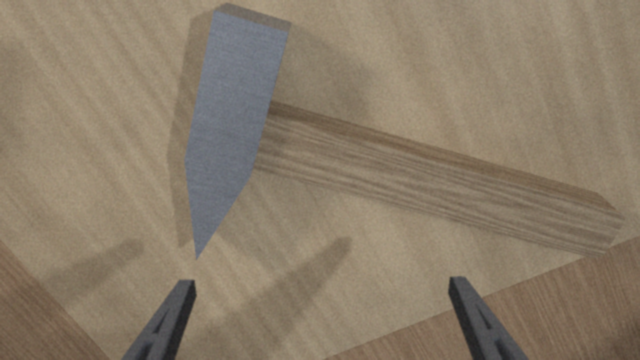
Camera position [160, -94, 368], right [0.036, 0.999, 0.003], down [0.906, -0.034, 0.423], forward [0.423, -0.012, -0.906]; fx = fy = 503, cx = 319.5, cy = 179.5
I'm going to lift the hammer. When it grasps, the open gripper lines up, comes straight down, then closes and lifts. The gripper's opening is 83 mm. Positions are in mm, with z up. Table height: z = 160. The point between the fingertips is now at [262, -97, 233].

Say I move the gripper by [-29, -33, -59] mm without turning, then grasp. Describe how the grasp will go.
A finger hits the hammer on the way in.

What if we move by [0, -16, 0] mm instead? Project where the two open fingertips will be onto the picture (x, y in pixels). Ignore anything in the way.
[147, 289] and [399, 286]

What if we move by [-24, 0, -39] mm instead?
[209, 171] and [428, 169]

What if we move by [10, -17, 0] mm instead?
[150, 313] and [395, 310]

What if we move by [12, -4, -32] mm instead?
[208, 263] and [418, 260]

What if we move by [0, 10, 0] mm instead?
[225, 286] and [477, 283]

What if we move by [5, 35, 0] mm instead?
[301, 295] and [552, 292]
